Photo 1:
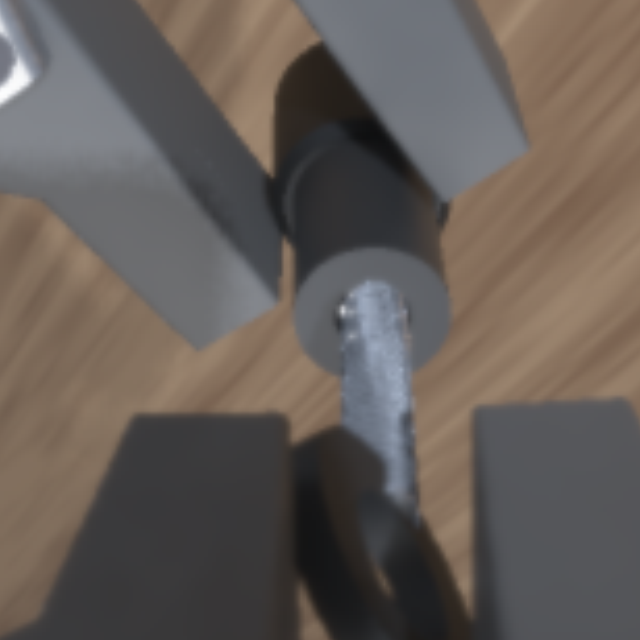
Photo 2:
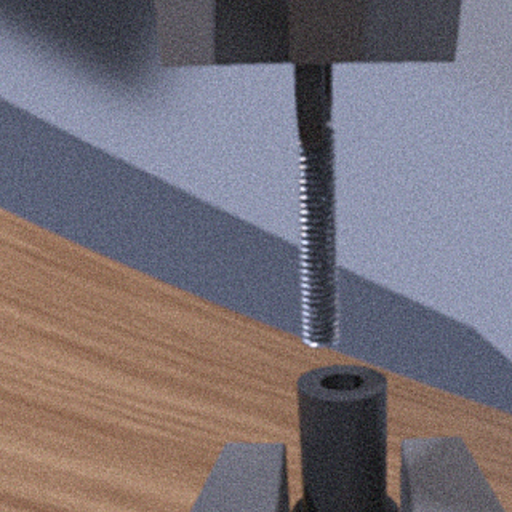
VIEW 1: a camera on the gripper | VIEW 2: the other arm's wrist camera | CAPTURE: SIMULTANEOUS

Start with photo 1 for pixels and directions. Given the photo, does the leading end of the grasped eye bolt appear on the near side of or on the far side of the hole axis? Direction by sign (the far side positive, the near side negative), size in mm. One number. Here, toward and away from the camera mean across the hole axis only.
-4.1
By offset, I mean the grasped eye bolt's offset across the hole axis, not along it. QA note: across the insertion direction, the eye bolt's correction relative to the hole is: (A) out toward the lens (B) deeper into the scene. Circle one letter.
B
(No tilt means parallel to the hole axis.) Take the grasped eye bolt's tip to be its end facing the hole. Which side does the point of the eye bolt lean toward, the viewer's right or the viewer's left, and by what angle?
The viewer's right, 1.6°
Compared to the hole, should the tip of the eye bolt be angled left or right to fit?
Left.
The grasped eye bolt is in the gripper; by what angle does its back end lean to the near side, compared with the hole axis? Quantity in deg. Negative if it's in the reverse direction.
1.3
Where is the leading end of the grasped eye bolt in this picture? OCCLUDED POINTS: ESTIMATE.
[374, 308]
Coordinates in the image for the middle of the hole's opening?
[372, 317]
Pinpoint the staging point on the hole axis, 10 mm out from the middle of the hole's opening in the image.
[379, 397]
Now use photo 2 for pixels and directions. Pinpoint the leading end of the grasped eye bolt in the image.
[320, 341]
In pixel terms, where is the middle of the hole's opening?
[341, 381]
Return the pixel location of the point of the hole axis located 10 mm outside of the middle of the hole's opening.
[339, 297]
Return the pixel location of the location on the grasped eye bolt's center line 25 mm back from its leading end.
[315, 100]
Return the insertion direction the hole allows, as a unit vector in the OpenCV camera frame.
[0.03, 0.99, 0.13]
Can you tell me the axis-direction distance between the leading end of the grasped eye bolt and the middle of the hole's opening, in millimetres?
6.3 mm
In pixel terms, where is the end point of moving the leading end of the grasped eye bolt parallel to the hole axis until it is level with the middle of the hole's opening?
[322, 395]
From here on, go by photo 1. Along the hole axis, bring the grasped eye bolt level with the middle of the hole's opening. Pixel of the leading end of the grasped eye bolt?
[369, 261]
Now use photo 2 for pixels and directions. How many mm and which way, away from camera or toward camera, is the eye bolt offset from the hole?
3.5 mm toward the camera.
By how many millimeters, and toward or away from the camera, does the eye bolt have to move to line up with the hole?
3.5 mm away from the camera.
